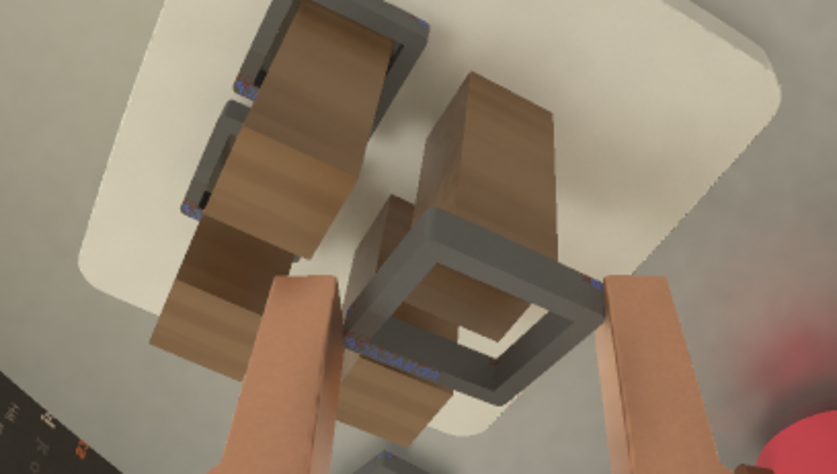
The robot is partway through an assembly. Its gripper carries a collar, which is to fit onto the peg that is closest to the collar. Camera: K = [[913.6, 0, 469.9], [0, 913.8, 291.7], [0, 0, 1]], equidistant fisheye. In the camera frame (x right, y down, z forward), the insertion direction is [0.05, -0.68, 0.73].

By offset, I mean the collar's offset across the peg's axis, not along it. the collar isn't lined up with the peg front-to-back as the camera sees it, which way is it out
forward, toward the camera

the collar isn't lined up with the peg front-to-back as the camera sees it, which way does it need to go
back, away from the camera

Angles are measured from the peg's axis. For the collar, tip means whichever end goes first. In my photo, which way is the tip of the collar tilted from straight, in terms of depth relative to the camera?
Toward the camera

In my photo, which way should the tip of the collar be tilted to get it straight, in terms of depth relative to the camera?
Away from the camera

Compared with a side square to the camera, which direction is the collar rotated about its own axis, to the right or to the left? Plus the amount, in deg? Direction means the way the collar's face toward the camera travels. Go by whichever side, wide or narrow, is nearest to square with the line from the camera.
right, 26°

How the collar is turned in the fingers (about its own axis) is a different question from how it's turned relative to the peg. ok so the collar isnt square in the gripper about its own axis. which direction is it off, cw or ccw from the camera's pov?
cw

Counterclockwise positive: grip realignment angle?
+30°

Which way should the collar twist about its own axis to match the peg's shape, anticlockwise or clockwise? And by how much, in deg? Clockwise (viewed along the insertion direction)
anticlockwise, 1°

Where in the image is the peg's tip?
[477, 286]

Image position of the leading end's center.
[471, 298]

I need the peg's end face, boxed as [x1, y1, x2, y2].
[399, 223, 558, 342]

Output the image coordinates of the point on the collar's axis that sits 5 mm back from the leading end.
[468, 325]

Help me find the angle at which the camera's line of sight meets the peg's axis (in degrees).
42°

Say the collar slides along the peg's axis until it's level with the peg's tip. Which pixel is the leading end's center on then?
[474, 259]

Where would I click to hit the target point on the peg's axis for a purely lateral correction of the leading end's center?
[474, 326]
